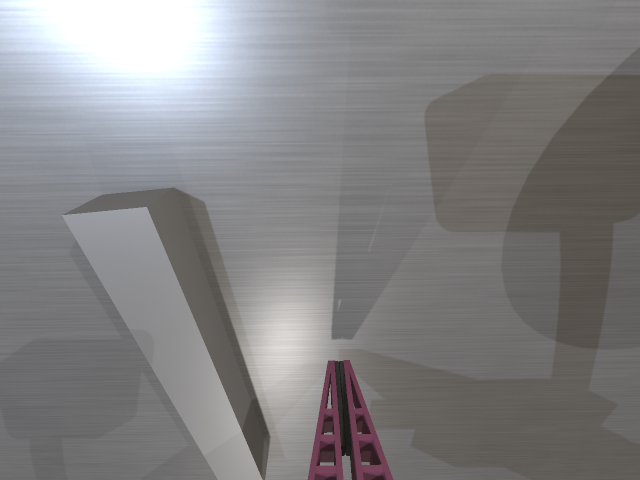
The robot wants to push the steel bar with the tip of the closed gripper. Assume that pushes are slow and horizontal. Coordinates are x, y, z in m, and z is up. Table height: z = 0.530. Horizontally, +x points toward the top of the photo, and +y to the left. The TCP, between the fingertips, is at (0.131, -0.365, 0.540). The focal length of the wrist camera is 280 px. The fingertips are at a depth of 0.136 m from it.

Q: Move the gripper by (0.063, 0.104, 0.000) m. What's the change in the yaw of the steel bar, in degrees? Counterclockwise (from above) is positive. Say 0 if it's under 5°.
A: 23
